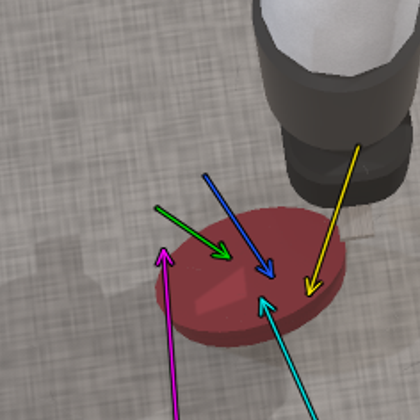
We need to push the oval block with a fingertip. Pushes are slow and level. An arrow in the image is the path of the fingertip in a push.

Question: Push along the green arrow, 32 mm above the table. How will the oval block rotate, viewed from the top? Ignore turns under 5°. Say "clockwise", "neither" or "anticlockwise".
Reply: neither
